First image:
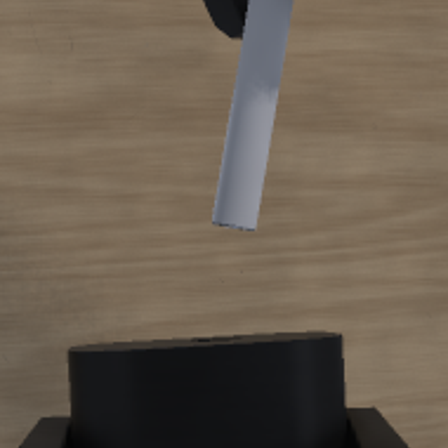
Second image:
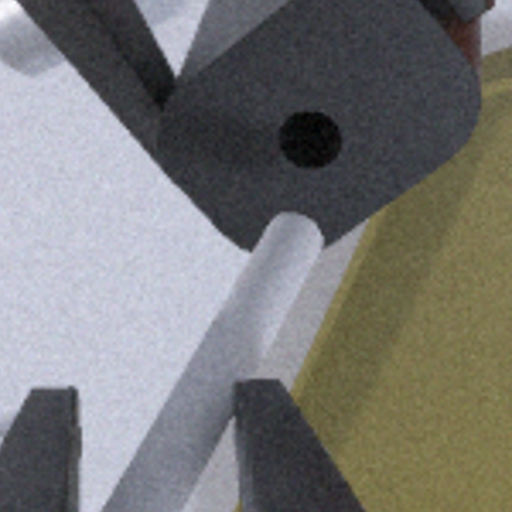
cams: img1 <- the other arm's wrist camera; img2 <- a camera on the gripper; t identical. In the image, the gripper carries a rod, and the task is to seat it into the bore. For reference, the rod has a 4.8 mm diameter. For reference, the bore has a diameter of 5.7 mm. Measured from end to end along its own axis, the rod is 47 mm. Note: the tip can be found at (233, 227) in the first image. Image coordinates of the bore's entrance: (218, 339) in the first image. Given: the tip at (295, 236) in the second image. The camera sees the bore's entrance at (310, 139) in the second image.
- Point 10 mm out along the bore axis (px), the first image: (213, 245)
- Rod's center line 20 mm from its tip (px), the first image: (263, 47)
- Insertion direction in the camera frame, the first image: [0.06, 1.00, 0.01]
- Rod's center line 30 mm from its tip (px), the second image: (172, 456)
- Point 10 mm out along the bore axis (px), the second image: (299, 187)
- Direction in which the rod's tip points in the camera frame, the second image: [0.39, -0.54, 0.75]
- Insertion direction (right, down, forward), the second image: [0.21, -0.47, 0.86]
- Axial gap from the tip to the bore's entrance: 11.9 mm
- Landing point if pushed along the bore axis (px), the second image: (307, 176)
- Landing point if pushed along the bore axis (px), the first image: (239, 337)

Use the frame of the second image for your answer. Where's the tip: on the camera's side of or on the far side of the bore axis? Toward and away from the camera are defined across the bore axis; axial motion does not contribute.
Far side

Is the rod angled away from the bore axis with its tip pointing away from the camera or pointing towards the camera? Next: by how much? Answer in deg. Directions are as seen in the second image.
Towards, 8°

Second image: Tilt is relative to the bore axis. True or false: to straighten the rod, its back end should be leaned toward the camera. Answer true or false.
true

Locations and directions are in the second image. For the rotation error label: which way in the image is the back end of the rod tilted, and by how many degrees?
Left, 10°

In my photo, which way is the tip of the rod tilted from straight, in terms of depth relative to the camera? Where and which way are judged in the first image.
Away from the camera
